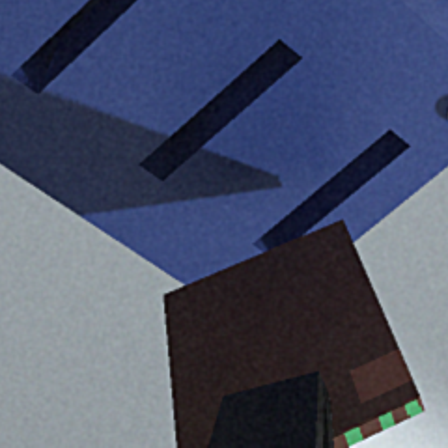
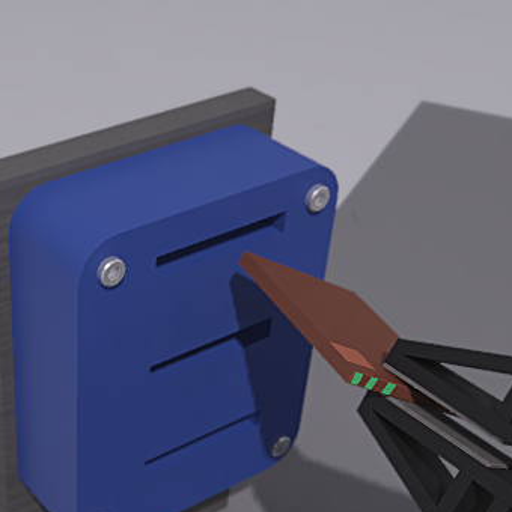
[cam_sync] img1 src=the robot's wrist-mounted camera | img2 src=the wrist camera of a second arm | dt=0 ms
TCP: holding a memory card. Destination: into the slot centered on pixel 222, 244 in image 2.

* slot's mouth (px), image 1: [330, 195]
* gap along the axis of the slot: 8.1 mm
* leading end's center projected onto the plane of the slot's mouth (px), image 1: [258, 216]
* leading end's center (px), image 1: [257, 261]

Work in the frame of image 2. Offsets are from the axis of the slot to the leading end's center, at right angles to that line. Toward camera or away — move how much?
10.0 mm toward the camera.

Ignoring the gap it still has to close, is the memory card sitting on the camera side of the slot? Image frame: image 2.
No
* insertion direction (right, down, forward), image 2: [-0.55, -0.51, 0.66]

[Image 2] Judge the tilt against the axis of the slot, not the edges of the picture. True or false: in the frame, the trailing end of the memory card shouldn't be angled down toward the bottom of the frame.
True

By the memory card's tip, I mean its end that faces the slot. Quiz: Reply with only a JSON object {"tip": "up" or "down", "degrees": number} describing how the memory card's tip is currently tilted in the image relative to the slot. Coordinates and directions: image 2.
{"tip": "up", "degrees": 9.5}
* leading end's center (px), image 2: [297, 277]

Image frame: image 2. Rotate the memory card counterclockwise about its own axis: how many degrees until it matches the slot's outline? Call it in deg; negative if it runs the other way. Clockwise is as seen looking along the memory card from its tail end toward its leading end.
29.3

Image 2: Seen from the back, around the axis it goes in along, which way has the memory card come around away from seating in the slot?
Clockwise
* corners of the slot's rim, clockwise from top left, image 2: [156, 257], [286, 210], [283, 233], [155, 281]

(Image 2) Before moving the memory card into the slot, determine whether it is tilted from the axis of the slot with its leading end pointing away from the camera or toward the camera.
away

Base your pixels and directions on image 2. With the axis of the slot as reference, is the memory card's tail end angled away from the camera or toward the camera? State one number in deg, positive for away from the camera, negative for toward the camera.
-10.8
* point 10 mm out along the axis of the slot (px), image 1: [334, 251]
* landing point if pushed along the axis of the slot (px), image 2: [262, 255]
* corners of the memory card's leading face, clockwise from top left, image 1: [162, 293], [342, 217], [347, 231], [168, 307]
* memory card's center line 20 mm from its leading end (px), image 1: [284, 370]
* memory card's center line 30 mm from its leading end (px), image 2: [404, 387]

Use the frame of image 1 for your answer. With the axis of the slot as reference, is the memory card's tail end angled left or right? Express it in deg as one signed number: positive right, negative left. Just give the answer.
9.9

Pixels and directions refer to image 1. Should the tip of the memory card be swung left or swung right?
It should be swung right.
